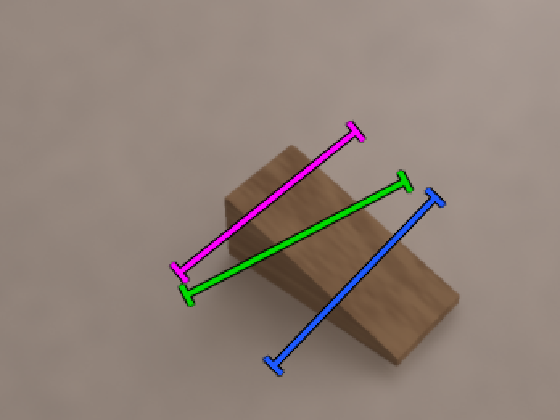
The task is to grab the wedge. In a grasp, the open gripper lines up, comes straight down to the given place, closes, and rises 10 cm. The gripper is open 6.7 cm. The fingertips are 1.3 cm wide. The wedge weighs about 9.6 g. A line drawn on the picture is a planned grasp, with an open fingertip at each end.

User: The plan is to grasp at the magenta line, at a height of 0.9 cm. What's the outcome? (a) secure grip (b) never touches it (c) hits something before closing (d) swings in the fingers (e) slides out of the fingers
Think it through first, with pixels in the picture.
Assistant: Open fingertips: (179, 272) and (355, 131)
Way in: clear.
The fingers overlap it by 1.1 cm from their tips.
Width at the pads: 2.4 cm
Once gripped, the pads press on it head-on.
Weight: about 9.6 g
Center of mass: (320, 245), 1.8 cm horizontally from the middle of where it's gripped
The pads can hold that.
Answer: a
